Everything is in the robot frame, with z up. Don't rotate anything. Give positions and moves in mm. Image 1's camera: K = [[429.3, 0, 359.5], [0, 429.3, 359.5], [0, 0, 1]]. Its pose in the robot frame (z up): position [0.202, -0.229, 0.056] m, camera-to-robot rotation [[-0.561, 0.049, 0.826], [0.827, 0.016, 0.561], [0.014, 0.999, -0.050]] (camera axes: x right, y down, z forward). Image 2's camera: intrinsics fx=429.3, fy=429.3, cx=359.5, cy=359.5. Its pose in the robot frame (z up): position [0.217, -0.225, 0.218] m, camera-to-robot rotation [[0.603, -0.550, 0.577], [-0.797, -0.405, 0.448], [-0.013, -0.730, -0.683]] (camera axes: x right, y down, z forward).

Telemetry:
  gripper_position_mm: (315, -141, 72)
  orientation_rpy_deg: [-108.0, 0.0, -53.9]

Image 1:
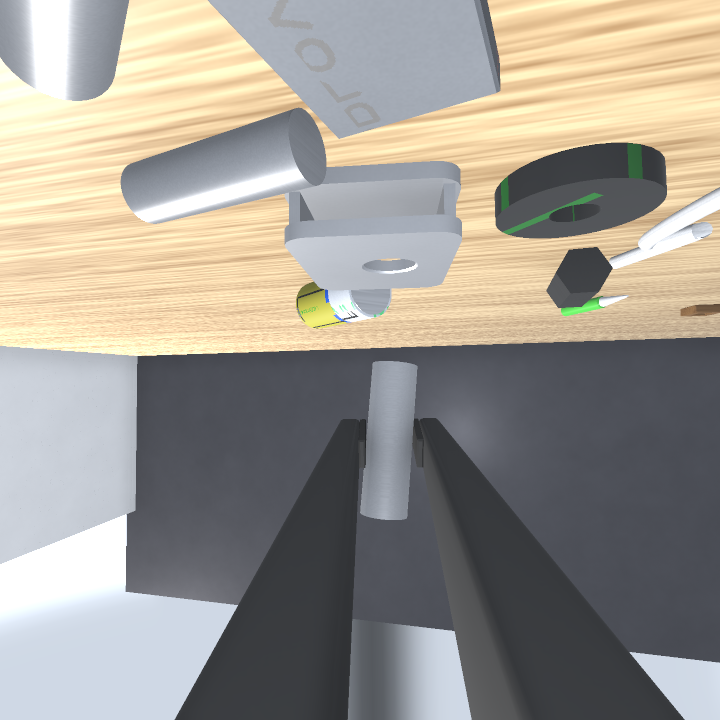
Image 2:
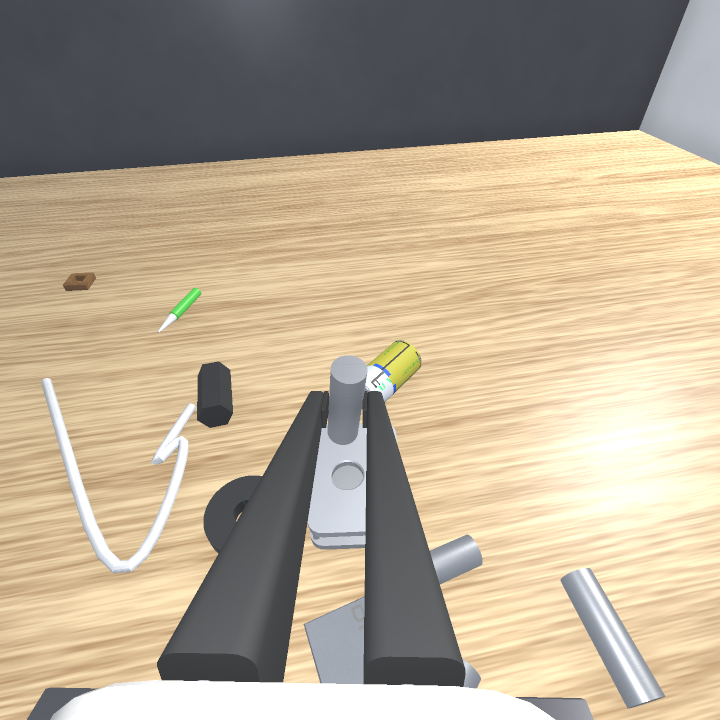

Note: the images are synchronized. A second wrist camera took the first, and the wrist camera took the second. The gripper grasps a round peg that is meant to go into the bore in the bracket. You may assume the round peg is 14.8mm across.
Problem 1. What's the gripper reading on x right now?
315 mm
